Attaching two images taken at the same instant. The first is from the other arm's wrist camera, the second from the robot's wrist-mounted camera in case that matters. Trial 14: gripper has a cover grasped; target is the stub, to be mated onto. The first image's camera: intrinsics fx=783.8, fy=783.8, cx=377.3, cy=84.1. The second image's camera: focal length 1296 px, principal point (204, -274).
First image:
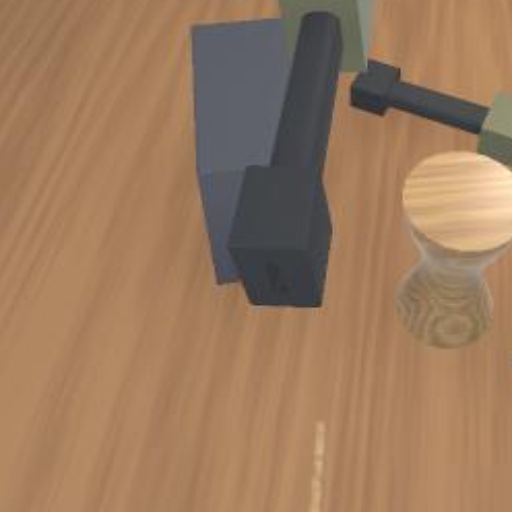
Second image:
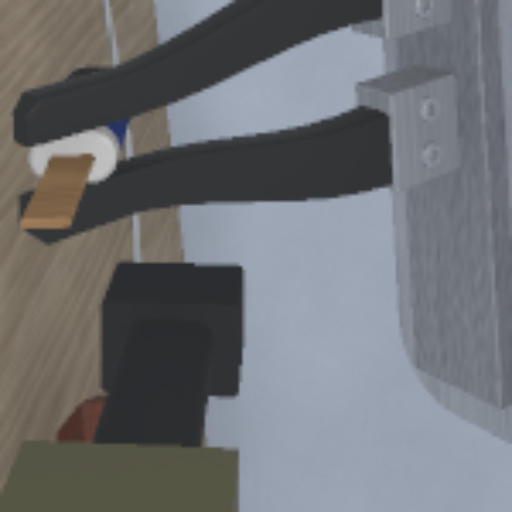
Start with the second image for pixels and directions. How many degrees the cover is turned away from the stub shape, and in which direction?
3° clockwise
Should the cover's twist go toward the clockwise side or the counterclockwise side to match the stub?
counterclockwise
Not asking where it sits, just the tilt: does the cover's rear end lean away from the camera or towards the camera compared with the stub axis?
towards
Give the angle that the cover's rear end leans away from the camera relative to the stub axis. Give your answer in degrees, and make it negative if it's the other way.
-3
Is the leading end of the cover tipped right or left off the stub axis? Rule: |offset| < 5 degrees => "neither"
neither
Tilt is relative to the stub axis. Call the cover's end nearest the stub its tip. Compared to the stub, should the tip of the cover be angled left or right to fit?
Left.
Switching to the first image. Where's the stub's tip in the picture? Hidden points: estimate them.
(322, 429)
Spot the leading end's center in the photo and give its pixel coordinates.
(276, 279)
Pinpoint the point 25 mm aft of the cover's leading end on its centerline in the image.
(305, 124)
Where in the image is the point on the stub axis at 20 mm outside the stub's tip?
(331, 287)
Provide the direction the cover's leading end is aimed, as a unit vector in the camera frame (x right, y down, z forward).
[-0.08, 0.73, -0.68]
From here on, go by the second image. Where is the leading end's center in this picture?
(179, 304)
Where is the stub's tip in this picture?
(45, 223)
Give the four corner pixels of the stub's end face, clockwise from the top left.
(19, 219), (70, 217), (71, 227), (20, 229)
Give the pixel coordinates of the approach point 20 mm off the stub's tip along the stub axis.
(14, 296)
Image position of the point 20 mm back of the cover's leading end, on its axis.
(161, 384)
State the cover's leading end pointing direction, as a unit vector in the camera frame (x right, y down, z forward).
[0.07, 0.04, 1.00]
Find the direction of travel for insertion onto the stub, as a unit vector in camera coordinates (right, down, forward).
[0.05, -0.02, 1.00]
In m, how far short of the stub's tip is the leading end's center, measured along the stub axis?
0.0122 m
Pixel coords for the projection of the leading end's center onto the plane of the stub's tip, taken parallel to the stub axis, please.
(185, 259)
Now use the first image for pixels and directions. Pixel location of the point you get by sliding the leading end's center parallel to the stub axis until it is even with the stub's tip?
(264, 377)
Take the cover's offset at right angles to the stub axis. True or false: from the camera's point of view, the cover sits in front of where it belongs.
True
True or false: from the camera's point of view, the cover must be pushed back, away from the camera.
True
